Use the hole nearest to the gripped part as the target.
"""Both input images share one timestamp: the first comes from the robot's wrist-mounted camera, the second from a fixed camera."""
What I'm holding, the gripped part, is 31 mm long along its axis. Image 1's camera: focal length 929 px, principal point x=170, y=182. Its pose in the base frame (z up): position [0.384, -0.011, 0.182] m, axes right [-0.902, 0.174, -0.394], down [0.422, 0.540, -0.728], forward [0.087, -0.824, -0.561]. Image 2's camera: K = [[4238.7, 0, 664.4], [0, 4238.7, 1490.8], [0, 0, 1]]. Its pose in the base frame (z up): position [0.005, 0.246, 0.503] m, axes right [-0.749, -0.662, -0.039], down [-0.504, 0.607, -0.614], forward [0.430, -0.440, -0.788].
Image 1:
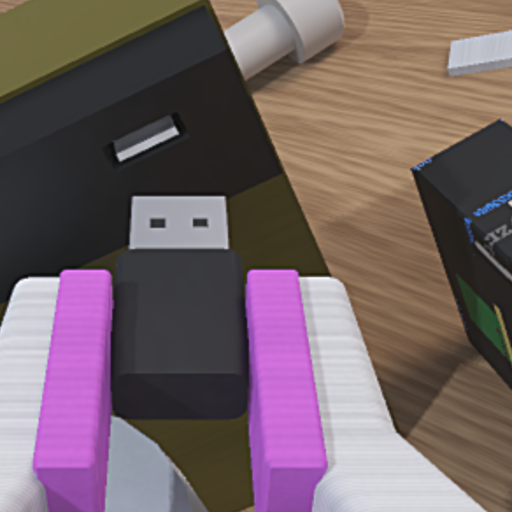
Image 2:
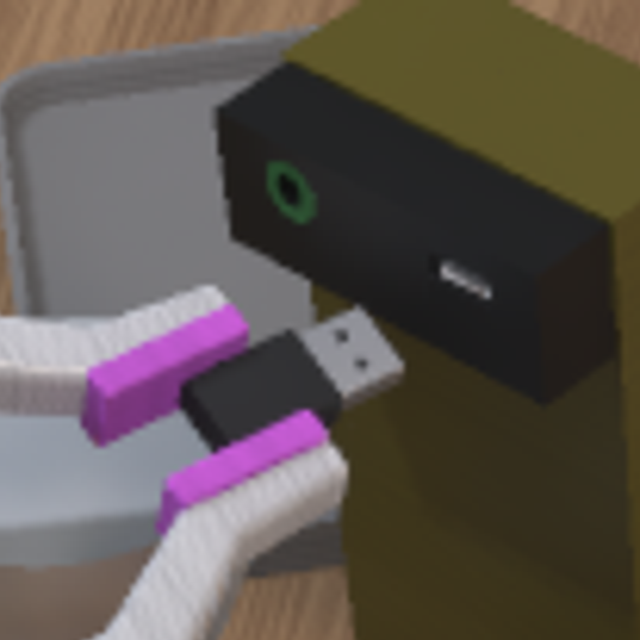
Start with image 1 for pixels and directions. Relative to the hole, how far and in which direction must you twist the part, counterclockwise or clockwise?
Twist it 23° counterclockwise.
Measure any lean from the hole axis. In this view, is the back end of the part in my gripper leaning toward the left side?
Yes
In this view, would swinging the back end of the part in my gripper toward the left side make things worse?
Yes
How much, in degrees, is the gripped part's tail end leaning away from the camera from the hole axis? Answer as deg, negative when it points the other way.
1
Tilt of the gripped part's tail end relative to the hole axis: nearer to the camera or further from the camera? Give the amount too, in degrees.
further, 1 degree
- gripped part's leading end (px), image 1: x=178, y=208
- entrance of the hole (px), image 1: x=145, y=142
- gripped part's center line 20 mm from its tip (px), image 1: x=179, y=318
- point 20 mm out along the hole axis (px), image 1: x=169, y=220
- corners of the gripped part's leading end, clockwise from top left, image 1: x=132, y=195, x=225, y=194, x=224, y=222, x=133, y=222
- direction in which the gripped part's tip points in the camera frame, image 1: [0.01, -0.59, 0.80]
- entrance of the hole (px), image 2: x=458, y=279
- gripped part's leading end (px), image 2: x=380, y=344
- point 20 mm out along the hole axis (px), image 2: x=367, y=344
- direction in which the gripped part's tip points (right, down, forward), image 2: [0.79, -0.49, 0.37]
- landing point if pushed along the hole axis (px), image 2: x=466, y=283
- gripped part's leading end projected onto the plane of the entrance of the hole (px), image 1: x=155, y=136
